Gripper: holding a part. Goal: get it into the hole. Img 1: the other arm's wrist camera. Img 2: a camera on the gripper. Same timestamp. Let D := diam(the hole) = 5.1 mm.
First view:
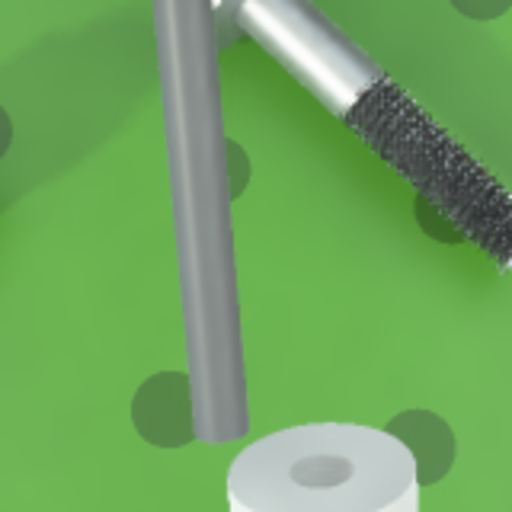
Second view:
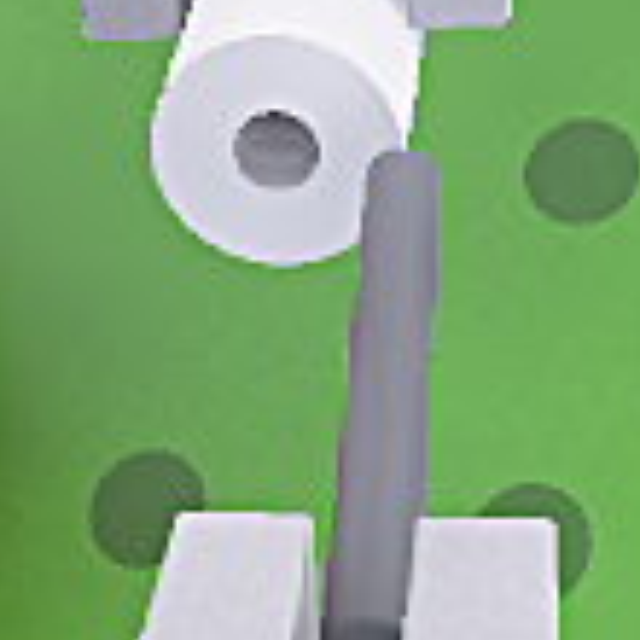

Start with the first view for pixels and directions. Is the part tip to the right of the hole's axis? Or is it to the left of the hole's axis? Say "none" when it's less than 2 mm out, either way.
left

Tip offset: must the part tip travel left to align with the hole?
no

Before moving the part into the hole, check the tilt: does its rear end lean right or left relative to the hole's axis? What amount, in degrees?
0 degrees

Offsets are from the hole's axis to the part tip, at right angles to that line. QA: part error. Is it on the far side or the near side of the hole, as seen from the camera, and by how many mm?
Far side, 1.4 mm

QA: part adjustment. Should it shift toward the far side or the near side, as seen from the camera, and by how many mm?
Near side, 1.4 mm

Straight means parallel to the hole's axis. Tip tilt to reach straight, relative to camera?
7° away from the camera.
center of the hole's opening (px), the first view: [322, 470]
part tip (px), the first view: [222, 431]
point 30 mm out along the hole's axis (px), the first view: [297, 107]
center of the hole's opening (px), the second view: [276, 151]
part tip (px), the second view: [403, 179]
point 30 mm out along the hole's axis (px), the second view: [203, 441]
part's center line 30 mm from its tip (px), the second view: [375, 544]
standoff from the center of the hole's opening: 3.5 mm
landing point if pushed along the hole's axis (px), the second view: [407, 151]
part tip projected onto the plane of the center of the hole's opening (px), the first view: [225, 470]
